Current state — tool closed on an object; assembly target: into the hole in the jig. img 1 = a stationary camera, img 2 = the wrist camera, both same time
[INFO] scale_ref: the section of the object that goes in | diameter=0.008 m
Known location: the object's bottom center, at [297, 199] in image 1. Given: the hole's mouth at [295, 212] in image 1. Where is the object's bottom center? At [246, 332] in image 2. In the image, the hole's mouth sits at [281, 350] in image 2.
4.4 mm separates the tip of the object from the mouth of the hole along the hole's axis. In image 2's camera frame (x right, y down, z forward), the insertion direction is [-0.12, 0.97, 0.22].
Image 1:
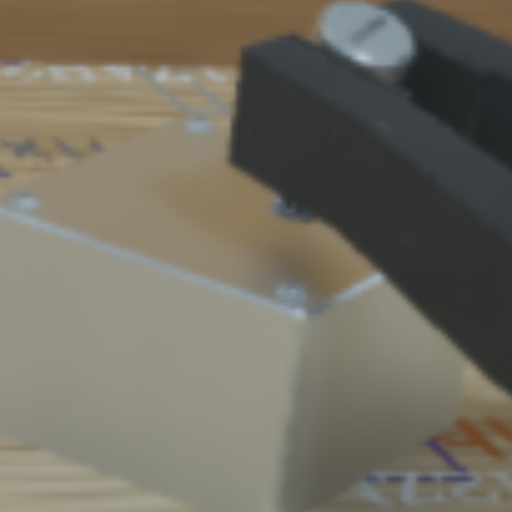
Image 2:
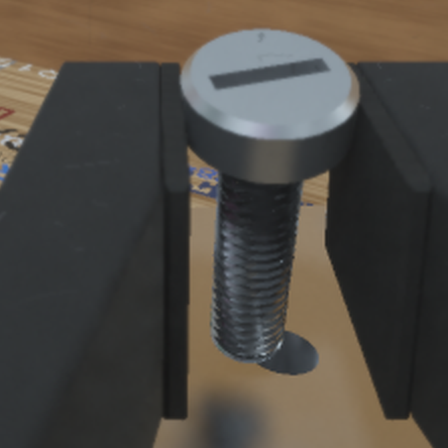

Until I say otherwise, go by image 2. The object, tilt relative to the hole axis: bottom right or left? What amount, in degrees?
2 degrees right
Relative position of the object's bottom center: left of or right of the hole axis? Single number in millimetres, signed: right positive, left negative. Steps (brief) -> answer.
Bottom at [246, 332], hole at [281, 350]
Gap along the axis ≈ 4.4 mm
Pushed straight in, it lands at [240, 369]
Its miss has a component of 36.9 px left
Scale that way ≈ 9.29 px/mm
Offset = 36.9 / 9.29 = 4.0 mm
So: -4.0
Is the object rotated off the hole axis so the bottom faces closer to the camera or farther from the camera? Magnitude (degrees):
20 degrees farther
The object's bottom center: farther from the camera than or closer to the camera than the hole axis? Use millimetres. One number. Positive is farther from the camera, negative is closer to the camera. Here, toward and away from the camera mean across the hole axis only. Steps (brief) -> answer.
Image 2: bottom at [246, 332], hole at [281, 350]
Image 1: bottom at [297, 199], hole at [295, 212]
Let g be the gap along the axis, d the offset away from image 2's camera, and s the offset to the right in image 2
s ≈ -4.0 mm
In image 2 it looks 0.9 mm out along the axis: 0.84 g + 0.54 d + 0.01 s = 0.9
In image 1 it looks 0.0 mm across the axis (right is positive): -0.61 d + 0.79 s = 0.0
Solving: g = 4.4 mm, d = -5.2 mm
So: -5.2
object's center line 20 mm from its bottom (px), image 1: [338, 101]
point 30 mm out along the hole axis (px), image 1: [325, 32]
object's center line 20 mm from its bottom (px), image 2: [258, 195]
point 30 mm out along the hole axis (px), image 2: [325, 98]
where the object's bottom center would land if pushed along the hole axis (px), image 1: [293, 225]
